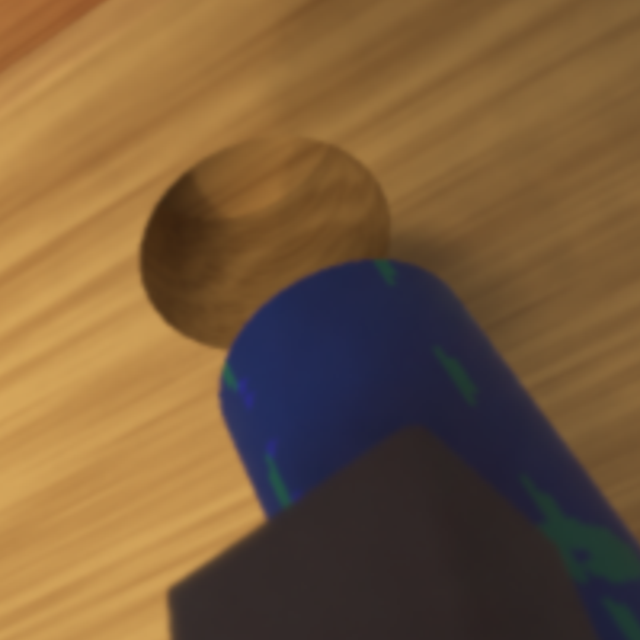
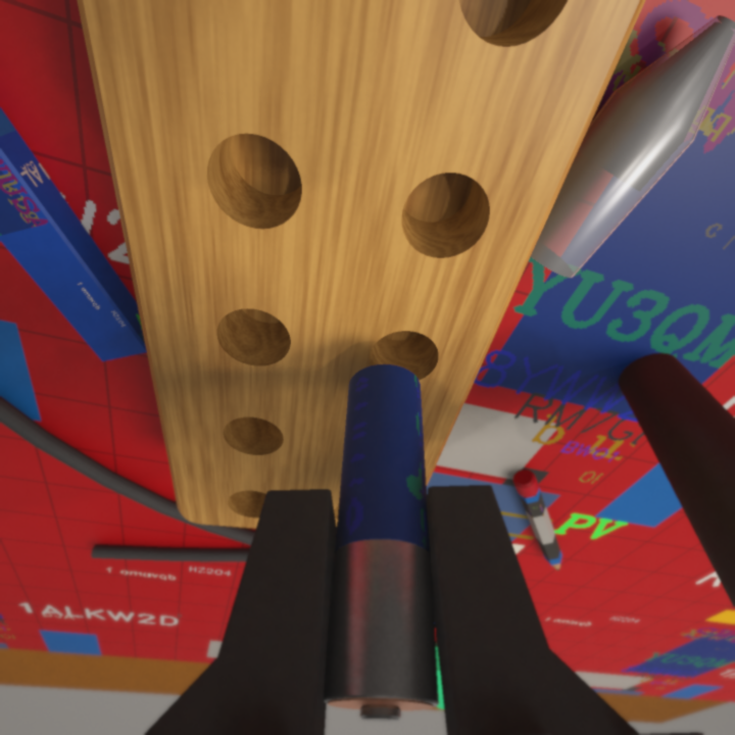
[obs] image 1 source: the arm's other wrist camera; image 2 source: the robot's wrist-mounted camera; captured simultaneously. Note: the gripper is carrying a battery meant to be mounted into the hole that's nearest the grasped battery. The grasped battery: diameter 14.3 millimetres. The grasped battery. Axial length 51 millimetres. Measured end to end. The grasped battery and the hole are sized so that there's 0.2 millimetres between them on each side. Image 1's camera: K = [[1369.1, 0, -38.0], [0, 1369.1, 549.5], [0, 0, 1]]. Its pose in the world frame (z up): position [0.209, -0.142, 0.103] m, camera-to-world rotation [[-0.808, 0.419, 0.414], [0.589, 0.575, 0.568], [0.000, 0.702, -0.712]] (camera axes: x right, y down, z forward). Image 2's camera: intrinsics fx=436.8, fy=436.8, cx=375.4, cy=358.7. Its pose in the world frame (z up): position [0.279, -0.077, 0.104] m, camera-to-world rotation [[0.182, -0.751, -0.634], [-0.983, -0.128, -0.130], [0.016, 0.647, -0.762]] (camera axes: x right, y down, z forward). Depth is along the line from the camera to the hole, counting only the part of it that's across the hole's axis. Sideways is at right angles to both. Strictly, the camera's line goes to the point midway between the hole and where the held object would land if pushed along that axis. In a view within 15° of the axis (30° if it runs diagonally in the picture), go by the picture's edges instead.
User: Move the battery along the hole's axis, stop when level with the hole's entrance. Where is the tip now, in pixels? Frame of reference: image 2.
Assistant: (383, 360)
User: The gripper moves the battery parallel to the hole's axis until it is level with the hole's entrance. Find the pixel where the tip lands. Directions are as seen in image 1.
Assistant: (315, 288)
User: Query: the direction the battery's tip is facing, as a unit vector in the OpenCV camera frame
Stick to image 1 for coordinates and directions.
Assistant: [-0.11, -0.65, 0.75]
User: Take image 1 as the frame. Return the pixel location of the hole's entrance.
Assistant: (263, 250)
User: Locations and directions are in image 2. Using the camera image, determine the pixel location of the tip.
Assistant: (384, 386)
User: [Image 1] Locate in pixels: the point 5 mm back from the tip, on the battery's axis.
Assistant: (371, 420)
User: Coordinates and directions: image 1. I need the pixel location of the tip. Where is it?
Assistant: (341, 368)
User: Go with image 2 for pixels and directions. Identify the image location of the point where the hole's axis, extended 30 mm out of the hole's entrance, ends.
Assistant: (416, 479)
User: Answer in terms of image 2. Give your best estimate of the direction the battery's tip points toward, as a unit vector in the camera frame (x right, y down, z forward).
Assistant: [0.02, -0.73, 0.68]
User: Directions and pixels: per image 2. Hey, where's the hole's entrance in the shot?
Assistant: (404, 358)
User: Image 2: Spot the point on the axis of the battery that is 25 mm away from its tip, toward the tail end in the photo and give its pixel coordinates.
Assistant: (383, 507)
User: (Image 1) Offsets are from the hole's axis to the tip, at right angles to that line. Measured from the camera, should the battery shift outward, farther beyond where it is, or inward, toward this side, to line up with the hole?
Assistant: Inward
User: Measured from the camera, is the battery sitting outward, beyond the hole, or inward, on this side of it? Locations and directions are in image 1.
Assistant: Outward
